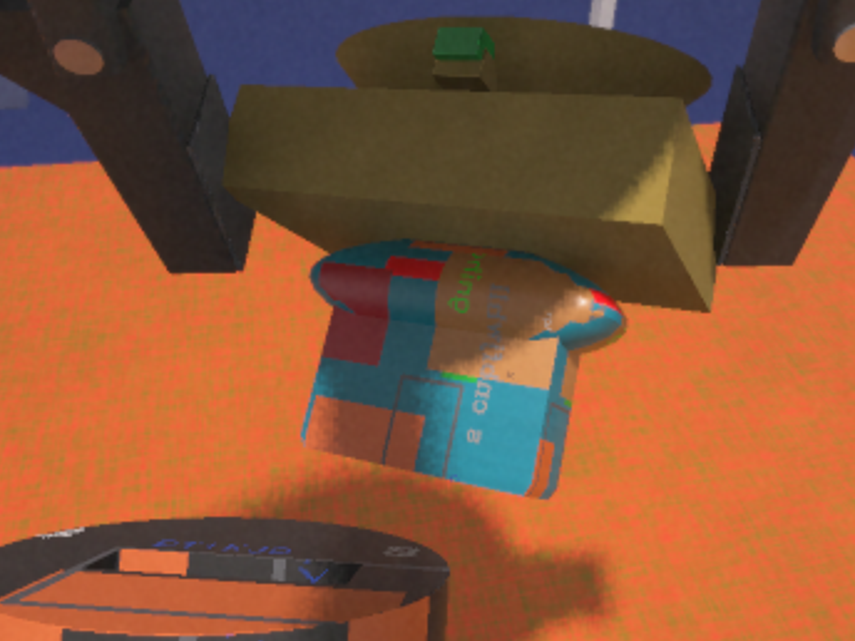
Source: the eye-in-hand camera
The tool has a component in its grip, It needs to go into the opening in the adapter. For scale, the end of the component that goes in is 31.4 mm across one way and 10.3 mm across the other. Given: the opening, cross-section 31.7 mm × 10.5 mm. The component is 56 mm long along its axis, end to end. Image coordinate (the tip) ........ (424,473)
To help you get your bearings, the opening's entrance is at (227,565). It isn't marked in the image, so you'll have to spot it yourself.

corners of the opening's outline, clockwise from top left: (80,568), (121,548), (362,563), (346,585)
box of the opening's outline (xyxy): [80, 548, 362, 585]
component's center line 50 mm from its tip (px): (503,109)
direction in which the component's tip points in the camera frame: [-0.20, 0.94, -0.27]
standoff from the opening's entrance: 12 mm
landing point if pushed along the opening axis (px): (418,576)
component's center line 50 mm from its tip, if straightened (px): (447,87)
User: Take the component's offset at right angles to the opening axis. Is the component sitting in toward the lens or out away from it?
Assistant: in
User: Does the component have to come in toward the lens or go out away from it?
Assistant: out
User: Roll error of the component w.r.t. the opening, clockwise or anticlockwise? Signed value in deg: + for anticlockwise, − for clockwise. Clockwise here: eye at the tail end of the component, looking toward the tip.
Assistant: -19
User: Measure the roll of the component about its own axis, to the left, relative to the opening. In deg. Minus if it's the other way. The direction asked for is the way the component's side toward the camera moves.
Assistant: 19
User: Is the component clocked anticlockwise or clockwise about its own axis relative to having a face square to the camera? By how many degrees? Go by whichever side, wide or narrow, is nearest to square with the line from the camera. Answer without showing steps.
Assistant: clockwise, 25°
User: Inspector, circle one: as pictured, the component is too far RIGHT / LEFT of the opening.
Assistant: Right
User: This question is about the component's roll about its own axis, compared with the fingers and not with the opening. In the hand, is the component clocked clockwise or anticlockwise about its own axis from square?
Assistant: clockwise
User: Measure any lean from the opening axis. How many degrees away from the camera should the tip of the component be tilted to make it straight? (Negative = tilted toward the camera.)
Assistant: 6°
